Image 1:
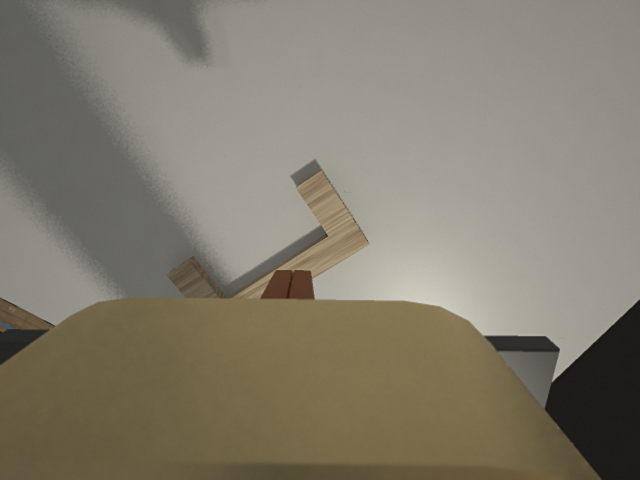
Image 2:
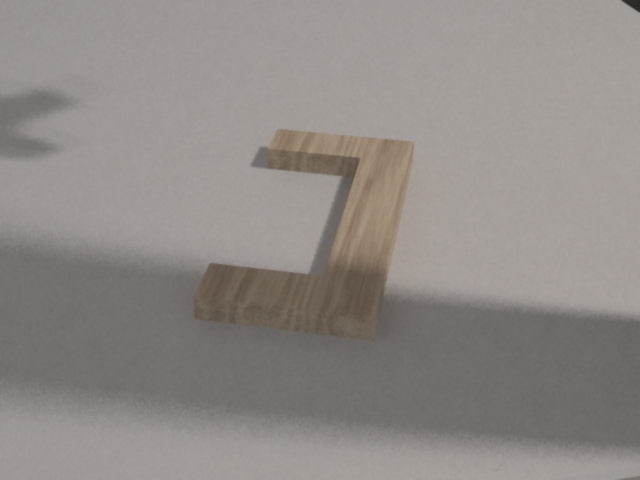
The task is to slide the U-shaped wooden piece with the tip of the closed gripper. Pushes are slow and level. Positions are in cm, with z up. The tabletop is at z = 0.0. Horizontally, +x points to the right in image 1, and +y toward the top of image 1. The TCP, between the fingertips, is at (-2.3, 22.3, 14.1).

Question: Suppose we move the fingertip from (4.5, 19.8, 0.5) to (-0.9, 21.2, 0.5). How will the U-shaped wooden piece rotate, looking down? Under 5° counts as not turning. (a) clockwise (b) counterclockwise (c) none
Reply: b
